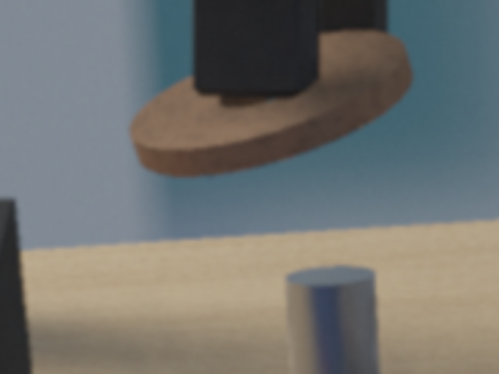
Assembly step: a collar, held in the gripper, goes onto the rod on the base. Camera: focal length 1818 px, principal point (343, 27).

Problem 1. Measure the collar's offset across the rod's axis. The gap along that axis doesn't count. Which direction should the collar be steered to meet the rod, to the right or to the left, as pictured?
It should be steered to the right.
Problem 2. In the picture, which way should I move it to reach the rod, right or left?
right
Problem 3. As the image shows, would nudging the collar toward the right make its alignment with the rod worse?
No
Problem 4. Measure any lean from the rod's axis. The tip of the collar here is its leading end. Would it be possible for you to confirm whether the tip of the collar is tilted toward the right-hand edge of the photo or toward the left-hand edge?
It is tilted toward the right-hand edge.
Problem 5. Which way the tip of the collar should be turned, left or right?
It should be turned to the left.
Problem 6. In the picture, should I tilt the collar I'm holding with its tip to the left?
Yes
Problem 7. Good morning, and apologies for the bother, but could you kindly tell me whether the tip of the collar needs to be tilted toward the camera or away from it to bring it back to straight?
Toward
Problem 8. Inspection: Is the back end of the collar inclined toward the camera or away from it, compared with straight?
The back end is inclined 11.2° toward the camera.
